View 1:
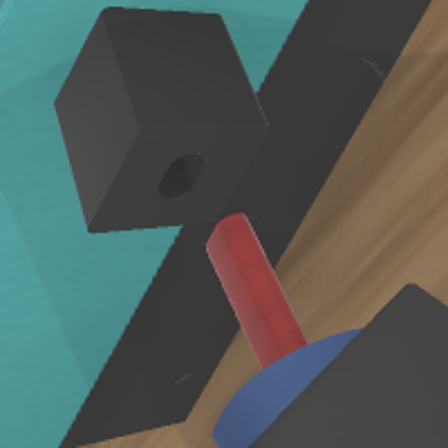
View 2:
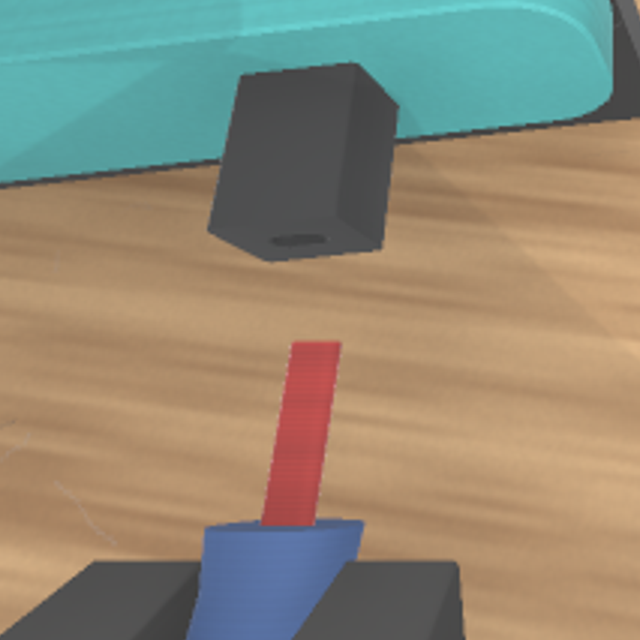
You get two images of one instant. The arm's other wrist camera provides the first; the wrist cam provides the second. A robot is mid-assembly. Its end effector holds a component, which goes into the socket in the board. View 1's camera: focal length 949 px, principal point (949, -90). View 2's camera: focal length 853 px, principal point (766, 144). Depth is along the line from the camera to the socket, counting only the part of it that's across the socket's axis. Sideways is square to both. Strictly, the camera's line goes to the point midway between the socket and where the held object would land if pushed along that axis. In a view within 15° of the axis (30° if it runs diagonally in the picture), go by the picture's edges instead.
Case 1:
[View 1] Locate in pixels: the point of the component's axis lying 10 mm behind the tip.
(281, 349)
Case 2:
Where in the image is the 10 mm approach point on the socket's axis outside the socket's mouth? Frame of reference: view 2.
(278, 366)
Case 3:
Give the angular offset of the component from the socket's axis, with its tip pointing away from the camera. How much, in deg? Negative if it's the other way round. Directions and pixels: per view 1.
-8
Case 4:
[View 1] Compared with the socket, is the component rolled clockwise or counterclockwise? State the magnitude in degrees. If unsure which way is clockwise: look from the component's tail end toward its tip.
Counterclockwise, 5 deg
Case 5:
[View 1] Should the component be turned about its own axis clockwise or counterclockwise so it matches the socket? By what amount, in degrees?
Clockwise, 5 deg
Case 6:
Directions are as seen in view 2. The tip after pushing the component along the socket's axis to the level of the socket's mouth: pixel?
(332, 236)
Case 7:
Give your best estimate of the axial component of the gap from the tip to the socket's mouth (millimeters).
8.5 mm
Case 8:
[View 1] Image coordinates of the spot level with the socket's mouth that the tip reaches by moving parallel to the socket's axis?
(194, 147)
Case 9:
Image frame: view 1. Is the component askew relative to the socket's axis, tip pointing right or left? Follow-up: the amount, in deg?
Left, 4 deg
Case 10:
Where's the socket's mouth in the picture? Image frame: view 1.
(181, 176)
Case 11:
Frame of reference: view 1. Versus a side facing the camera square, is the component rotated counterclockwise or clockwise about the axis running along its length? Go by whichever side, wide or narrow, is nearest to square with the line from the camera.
Clockwise
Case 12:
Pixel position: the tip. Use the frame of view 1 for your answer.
(225, 231)
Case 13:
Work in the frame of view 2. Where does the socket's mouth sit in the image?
(298, 240)
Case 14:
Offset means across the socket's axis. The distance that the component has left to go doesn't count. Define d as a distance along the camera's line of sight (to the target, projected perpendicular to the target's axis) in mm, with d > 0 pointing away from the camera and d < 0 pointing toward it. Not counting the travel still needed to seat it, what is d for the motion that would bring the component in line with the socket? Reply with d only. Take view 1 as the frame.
2.6
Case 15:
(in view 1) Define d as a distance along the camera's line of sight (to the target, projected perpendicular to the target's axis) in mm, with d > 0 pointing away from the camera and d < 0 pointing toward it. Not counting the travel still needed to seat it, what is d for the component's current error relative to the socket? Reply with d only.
-2.6
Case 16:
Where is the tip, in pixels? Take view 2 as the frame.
(317, 341)
